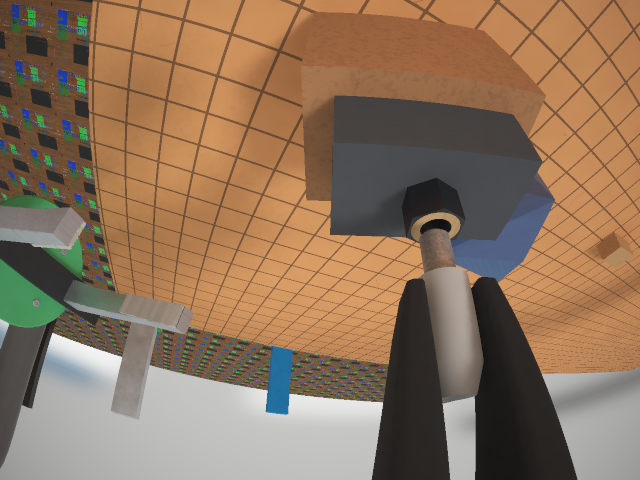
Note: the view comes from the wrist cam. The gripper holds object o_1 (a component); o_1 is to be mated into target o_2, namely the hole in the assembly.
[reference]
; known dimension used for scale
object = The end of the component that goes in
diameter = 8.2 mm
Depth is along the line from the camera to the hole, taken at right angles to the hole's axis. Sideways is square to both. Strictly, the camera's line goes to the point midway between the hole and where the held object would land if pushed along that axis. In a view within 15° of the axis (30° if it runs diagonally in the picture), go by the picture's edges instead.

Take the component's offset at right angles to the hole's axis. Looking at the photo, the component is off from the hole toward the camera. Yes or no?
Yes
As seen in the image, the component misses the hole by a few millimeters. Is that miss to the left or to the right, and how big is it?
To the left, 0.9 mm
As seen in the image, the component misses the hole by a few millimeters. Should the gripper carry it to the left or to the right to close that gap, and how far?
To the right, 0.9 mm
